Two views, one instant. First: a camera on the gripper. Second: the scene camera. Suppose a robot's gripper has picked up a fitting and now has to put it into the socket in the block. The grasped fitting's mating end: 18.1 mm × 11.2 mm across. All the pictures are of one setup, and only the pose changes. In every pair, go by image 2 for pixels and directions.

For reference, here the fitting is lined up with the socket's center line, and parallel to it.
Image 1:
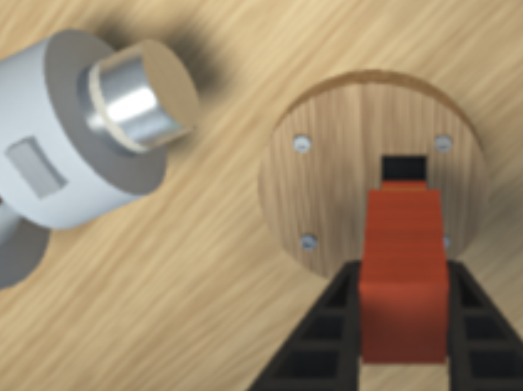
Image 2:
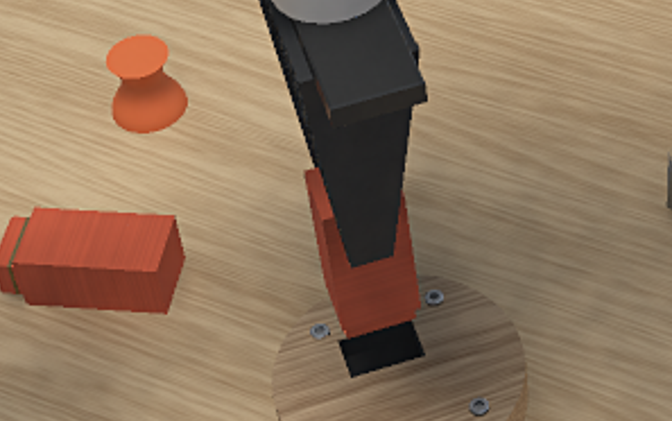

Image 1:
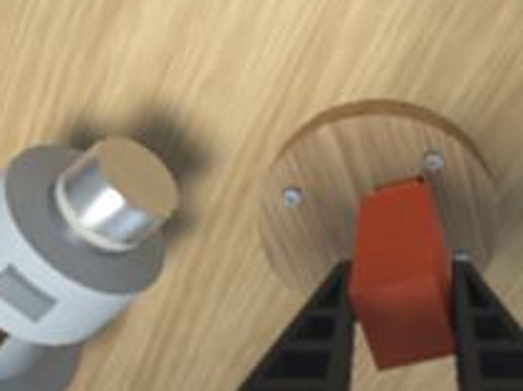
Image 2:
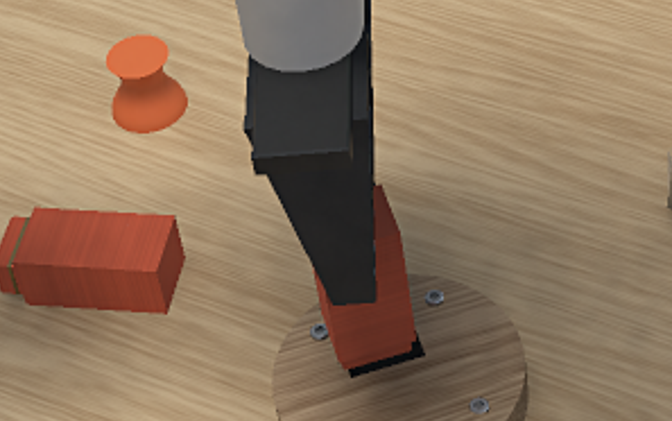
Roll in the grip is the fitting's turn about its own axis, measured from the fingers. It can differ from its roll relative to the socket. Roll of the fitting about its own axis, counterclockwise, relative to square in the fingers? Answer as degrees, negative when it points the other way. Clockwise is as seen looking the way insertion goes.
15
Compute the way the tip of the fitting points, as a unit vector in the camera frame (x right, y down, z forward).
[0.09, 0.73, 0.68]

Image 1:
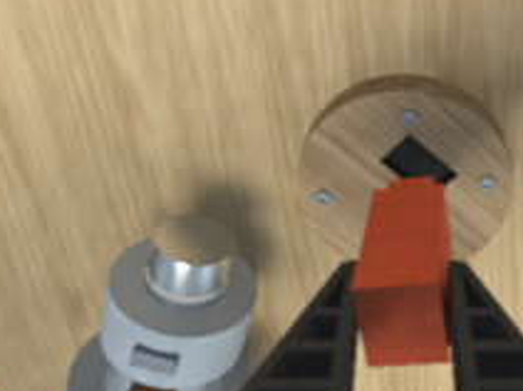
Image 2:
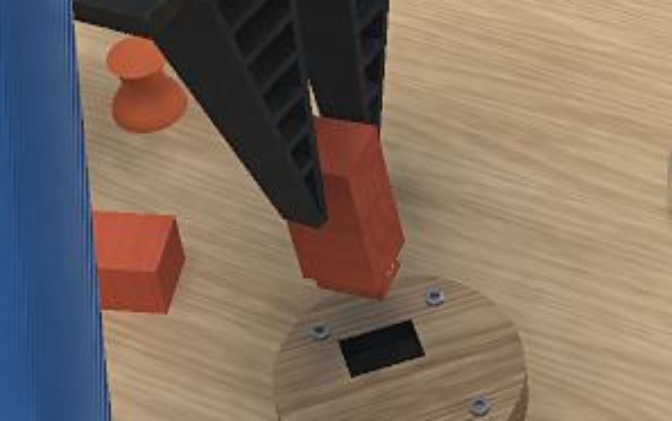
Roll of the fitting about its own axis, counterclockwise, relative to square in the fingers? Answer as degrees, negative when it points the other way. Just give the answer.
8
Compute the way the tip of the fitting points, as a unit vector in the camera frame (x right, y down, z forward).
[0.16, 0.73, 0.66]

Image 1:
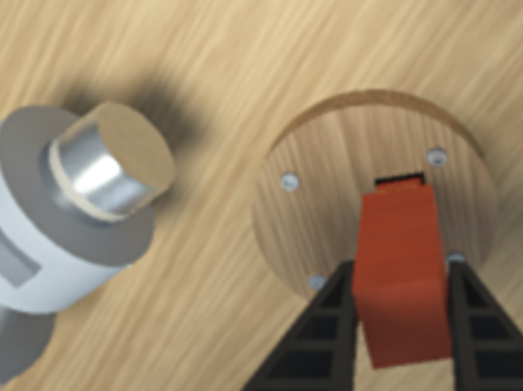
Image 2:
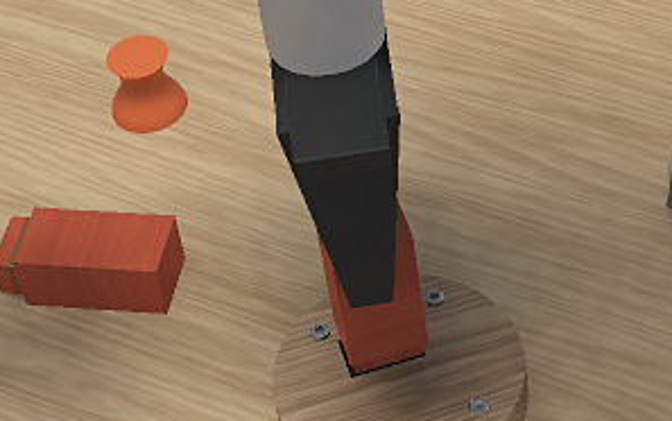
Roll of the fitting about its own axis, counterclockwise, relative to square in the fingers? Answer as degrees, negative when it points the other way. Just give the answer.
10
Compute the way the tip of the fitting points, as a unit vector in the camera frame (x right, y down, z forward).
[0.09, 0.73, 0.68]

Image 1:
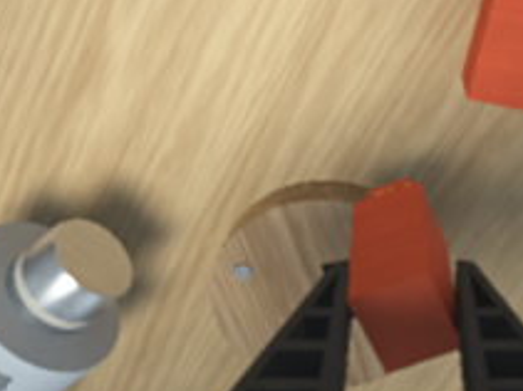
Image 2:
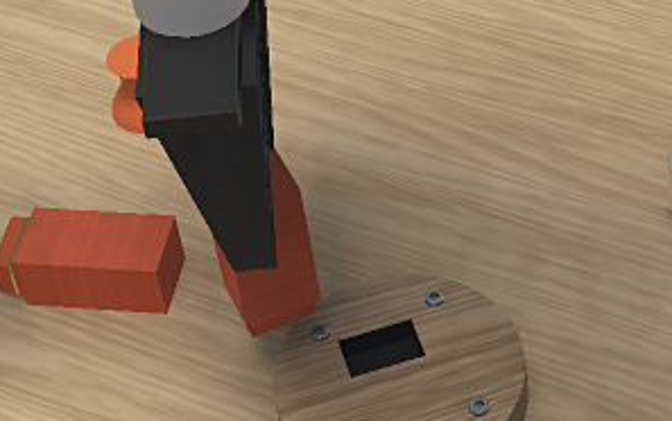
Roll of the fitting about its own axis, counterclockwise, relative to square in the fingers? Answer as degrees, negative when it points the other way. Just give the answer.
22
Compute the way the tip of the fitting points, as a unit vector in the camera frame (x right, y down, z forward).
[0.10, 0.75, 0.66]

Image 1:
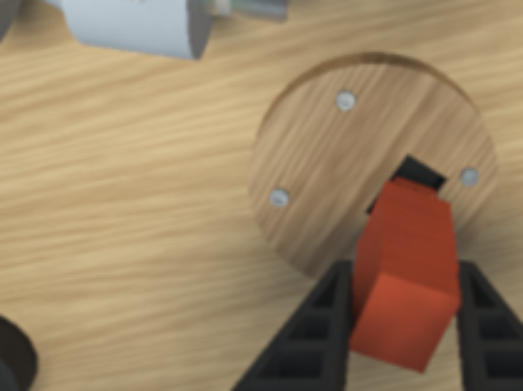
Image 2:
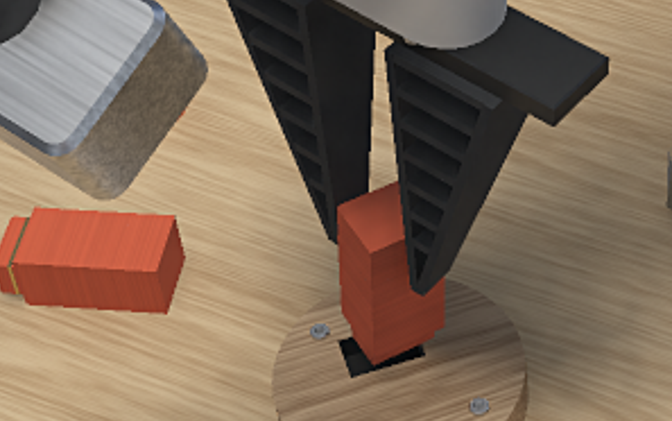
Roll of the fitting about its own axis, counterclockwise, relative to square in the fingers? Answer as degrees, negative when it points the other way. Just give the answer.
-22
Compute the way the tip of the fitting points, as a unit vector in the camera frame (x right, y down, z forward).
[0.01, 0.72, 0.69]
